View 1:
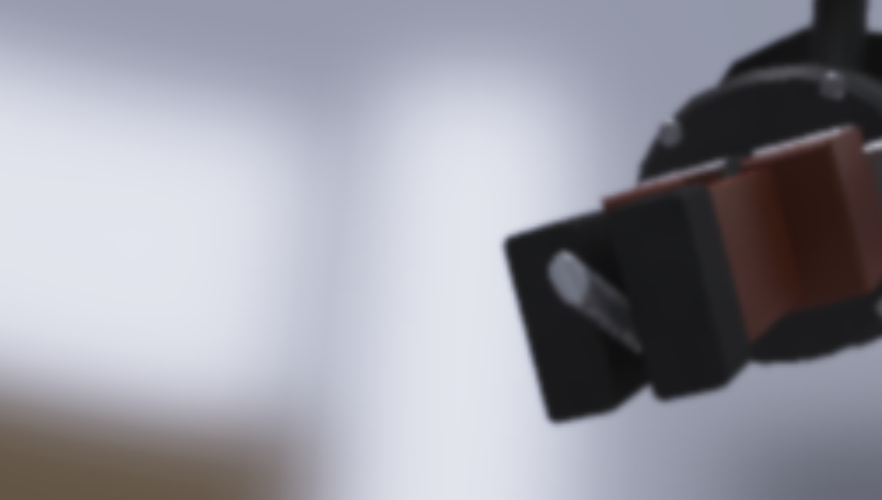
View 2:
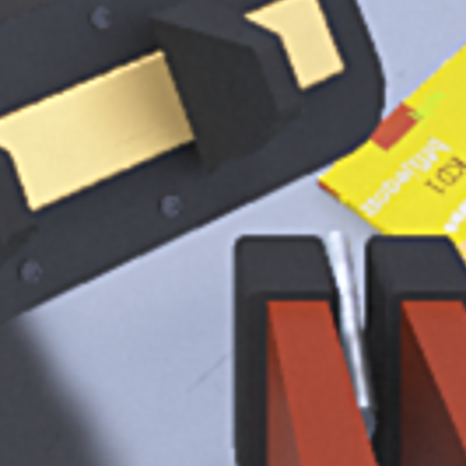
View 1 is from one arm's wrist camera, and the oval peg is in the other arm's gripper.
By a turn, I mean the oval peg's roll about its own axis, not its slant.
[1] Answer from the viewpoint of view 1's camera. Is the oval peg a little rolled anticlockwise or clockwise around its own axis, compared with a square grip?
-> Anticlockwise
